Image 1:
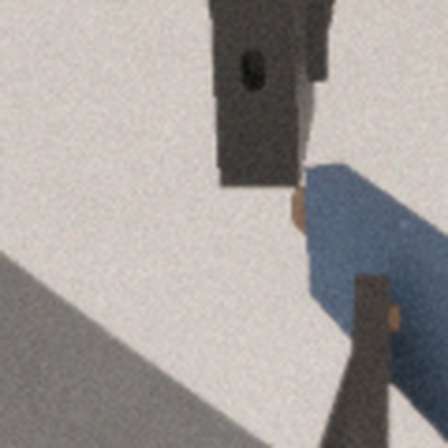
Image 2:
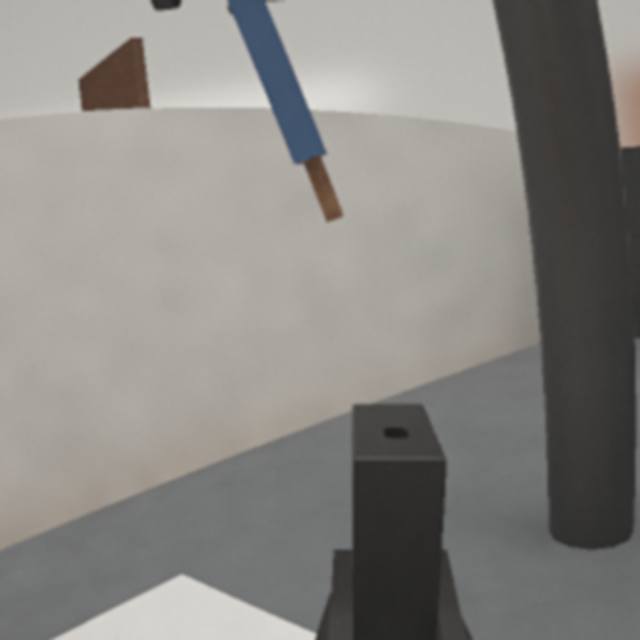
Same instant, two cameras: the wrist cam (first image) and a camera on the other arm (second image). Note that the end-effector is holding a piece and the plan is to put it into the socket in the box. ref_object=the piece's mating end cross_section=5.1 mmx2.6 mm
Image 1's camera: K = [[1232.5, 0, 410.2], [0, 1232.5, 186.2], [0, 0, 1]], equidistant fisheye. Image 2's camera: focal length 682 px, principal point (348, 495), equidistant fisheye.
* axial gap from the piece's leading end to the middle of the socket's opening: 28.5 mm
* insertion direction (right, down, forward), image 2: [0.00, 0.93, 0.37]
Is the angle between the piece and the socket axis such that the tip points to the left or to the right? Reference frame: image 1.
left
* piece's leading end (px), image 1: (301, 207)
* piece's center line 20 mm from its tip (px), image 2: (283, 87)
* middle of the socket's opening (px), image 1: (253, 70)
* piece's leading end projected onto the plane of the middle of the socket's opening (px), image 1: (315, 129)
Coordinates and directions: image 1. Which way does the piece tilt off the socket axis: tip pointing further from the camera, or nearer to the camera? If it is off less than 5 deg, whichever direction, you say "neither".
further
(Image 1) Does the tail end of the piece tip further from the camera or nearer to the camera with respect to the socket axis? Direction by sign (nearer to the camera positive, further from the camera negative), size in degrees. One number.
11.6
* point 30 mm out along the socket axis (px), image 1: (225, 142)
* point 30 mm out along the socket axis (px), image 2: (399, 205)
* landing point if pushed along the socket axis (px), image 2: (336, 416)
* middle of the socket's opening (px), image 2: (396, 432)
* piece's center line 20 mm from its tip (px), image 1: (359, 258)
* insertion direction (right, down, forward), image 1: [-0.02, -0.35, 0.94]
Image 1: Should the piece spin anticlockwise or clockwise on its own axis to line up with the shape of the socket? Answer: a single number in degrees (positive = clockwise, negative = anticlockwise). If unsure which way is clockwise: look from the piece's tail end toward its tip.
0.1
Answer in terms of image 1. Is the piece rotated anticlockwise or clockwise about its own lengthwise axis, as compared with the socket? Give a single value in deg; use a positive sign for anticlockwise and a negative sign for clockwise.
0.1
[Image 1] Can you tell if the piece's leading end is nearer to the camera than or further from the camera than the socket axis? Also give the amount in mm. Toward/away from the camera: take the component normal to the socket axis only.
5.7 mm further
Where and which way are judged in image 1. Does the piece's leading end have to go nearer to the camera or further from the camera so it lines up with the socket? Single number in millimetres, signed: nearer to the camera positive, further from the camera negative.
5.7
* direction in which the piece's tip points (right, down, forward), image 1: [-0.36, -0.24, 0.90]
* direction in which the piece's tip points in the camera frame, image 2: [0.35, 0.83, 0.43]
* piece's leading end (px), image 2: (335, 218)
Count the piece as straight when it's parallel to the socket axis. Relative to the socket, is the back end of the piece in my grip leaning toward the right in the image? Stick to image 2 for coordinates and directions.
No
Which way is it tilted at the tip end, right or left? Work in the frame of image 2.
right
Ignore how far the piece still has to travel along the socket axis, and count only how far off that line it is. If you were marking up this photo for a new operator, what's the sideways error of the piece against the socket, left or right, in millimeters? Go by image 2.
Left, 8.4 mm
